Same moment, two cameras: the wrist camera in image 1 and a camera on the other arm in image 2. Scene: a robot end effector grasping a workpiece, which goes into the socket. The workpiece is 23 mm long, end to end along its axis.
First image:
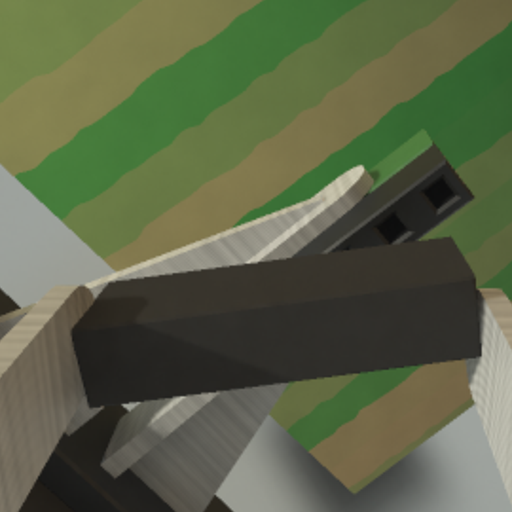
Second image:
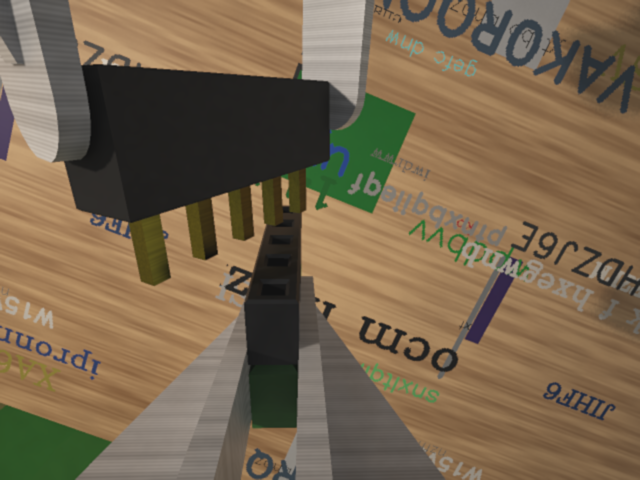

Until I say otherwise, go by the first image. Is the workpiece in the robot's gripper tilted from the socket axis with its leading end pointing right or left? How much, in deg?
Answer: 0°

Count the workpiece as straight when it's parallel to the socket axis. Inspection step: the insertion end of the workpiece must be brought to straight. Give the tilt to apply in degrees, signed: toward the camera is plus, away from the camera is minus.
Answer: 3°

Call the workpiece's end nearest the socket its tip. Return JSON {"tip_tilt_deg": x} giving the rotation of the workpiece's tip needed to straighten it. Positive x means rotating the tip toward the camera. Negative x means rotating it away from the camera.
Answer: {"tip_tilt_deg": 3}

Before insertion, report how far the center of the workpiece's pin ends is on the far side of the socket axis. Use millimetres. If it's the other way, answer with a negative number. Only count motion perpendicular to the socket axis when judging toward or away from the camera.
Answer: -0.4

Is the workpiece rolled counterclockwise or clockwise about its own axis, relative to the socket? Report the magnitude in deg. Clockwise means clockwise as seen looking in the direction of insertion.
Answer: Clockwise, 31°

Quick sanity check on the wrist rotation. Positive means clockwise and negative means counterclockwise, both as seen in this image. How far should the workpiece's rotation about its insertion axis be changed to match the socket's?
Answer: -31°

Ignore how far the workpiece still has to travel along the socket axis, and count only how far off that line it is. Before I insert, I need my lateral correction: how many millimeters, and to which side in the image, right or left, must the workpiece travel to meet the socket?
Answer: 7.8 mm, right

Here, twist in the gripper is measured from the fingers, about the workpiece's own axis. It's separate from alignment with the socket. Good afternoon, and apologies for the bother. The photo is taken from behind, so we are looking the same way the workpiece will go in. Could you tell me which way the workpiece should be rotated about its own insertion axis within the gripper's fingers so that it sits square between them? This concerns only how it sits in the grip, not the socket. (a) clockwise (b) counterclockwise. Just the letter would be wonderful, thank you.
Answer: a

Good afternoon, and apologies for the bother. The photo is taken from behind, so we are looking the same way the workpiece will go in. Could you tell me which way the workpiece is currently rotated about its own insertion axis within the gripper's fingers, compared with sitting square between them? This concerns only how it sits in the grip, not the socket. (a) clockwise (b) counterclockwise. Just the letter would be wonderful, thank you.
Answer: b
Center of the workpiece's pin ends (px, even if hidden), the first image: (289, 267)
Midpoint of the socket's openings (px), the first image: (347, 264)
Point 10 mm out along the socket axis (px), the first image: (349, 295)
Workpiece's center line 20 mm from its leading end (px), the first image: (280, 331)
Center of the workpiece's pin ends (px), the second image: (243, 237)
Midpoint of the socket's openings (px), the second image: (281, 239)
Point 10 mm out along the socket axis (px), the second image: (280, 183)
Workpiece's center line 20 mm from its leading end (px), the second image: (231, 100)
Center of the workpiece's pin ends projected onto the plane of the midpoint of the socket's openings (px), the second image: (244, 253)
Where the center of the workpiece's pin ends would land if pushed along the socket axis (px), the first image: (290, 260)

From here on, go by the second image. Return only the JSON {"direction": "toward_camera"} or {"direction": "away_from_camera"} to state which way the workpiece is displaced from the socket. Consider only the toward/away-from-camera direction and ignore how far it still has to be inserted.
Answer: {"direction": "toward_camera"}

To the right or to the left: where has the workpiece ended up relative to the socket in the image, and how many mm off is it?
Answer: To the left, 6.1 mm

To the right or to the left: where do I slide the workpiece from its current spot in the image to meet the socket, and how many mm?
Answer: To the right, 6.1 mm
